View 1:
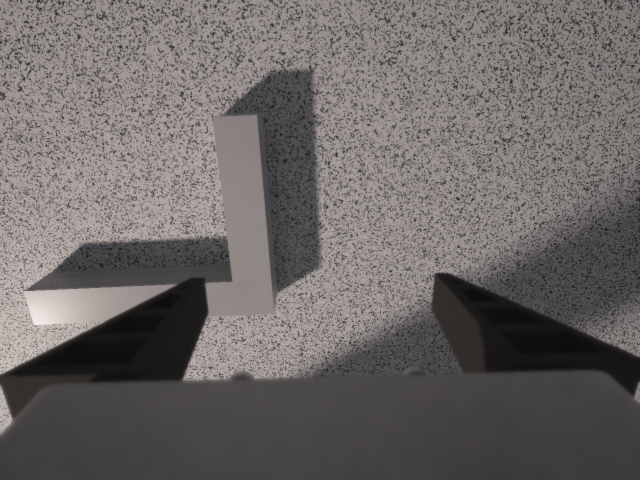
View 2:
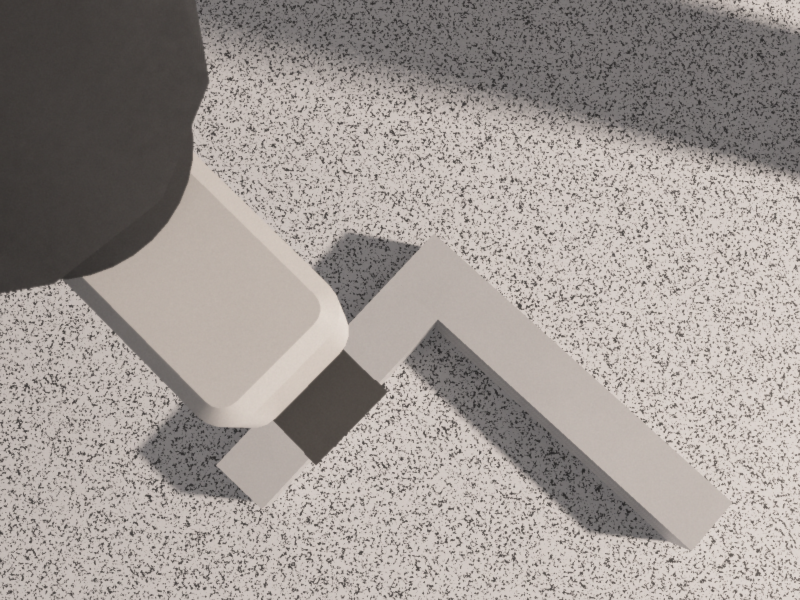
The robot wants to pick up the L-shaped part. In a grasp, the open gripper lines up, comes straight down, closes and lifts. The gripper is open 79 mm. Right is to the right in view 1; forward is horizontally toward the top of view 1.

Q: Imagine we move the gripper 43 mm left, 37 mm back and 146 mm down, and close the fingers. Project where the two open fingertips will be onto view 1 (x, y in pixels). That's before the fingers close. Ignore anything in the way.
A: (199, 246) and (310, 244)

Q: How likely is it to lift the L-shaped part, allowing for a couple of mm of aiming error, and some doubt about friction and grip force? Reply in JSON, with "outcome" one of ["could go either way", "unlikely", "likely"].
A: {"outcome": "likely"}
